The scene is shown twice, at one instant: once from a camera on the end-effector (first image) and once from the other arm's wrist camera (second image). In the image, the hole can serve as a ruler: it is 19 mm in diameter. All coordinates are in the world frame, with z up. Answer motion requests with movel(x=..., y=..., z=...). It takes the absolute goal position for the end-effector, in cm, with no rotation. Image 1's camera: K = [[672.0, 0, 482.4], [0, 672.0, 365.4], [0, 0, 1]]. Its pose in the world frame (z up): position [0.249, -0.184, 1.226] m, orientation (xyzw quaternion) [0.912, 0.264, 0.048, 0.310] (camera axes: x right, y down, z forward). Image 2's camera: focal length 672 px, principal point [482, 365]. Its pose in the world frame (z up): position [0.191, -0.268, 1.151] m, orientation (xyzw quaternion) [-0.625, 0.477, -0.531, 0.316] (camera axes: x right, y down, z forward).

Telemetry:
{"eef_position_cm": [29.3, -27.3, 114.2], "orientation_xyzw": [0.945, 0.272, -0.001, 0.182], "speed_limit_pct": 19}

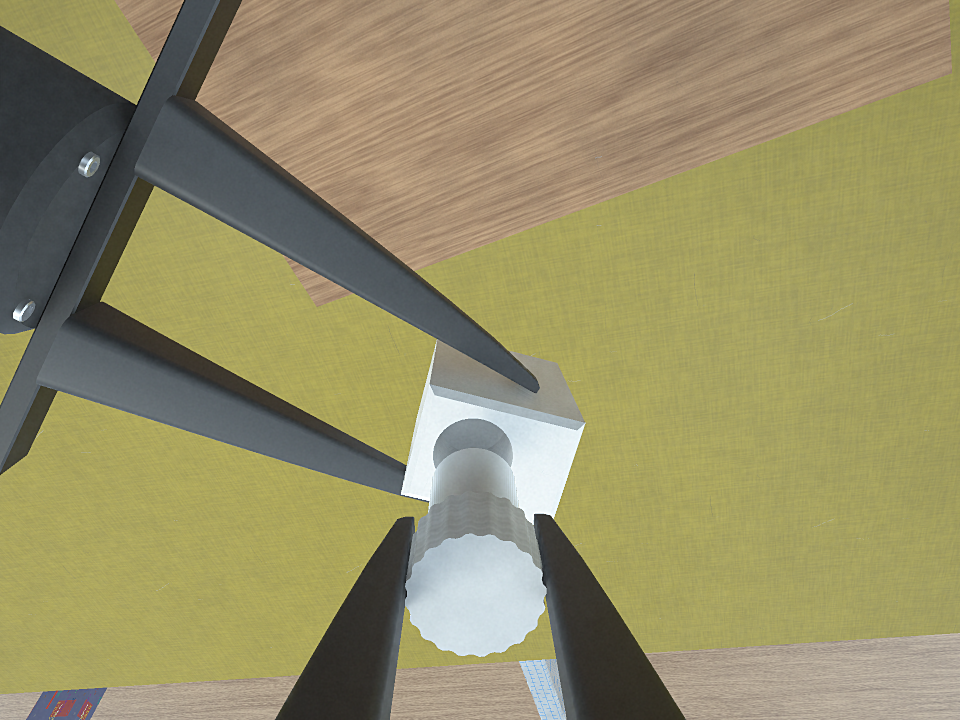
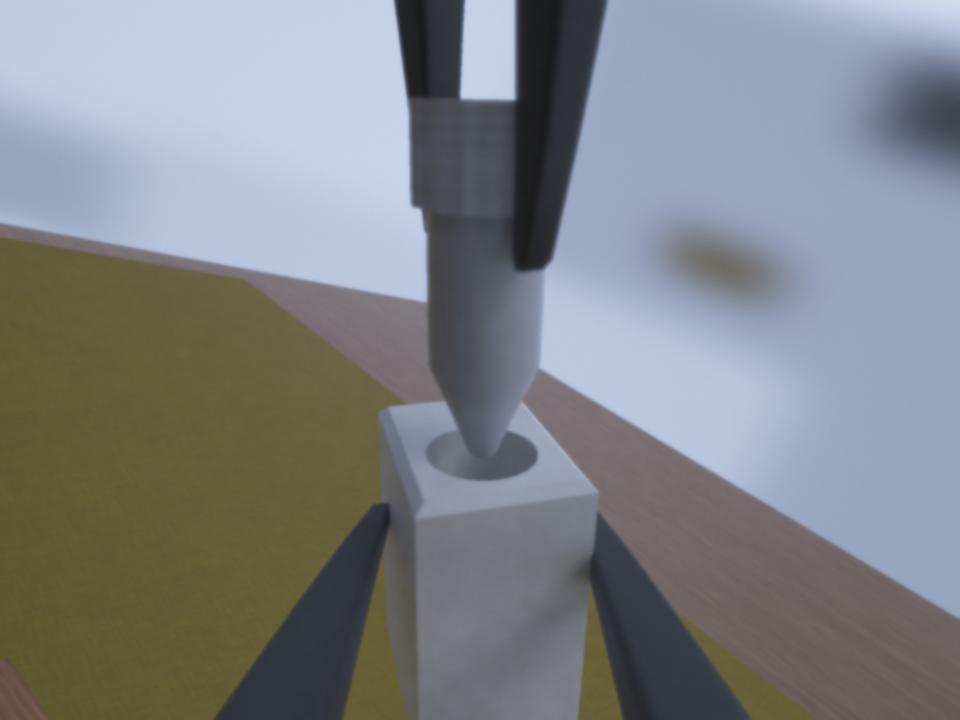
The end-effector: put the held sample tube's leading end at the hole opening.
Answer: movel(x=29.3, y=-27.3, z=114.2)

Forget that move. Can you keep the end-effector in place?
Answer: movel(x=29.3, y=-27.3, z=114.2)

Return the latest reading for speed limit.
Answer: 19%
